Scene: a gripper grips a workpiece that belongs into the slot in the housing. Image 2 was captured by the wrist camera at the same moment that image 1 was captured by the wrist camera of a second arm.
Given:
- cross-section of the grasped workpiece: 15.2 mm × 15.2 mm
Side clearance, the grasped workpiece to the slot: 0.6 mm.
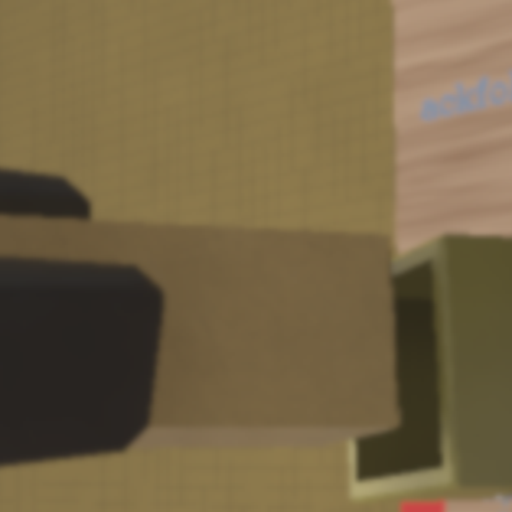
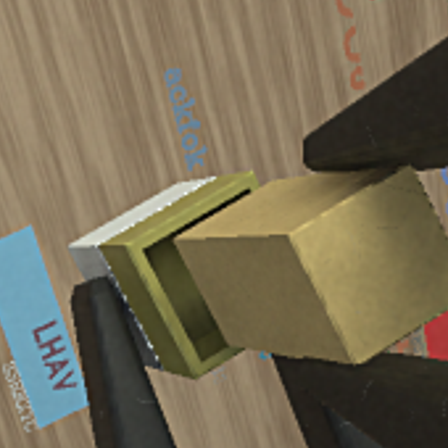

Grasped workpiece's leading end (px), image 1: (356, 345)
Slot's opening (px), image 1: (392, 376)
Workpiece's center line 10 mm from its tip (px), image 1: (242, 343)
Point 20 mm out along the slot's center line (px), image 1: (160, 373)
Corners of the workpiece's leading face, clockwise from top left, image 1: (317, 273), (391, 234), (401, 427), (325, 446)
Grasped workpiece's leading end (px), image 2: (249, 262)
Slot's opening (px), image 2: (225, 274)
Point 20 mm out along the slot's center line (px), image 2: (292, 277)
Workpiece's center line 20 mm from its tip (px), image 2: (321, 263)
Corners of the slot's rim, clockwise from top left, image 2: (141, 249), (249, 187), (305, 299), (201, 363)
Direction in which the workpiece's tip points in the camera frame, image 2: [-0.25, -0.03, 0.97]
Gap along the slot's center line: 2.9 mm
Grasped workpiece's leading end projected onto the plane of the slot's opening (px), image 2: (240, 262)
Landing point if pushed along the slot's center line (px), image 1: (388, 346)

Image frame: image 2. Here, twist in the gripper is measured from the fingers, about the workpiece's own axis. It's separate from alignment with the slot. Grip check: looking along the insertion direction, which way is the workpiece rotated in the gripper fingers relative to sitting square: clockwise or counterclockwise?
Counterclockwise

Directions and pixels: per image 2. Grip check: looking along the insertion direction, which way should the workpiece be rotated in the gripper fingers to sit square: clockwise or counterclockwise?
Clockwise

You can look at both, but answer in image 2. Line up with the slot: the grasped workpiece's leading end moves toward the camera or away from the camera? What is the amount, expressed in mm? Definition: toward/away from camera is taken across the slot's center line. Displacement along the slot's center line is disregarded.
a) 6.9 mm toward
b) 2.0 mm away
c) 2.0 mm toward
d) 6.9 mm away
c

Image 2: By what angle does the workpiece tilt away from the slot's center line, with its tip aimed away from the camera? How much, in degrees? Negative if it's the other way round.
0

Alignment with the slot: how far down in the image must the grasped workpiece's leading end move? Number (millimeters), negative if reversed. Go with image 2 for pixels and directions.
1.6

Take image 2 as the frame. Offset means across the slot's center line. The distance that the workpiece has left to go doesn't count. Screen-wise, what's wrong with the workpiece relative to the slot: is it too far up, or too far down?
It's too far up on the screen.
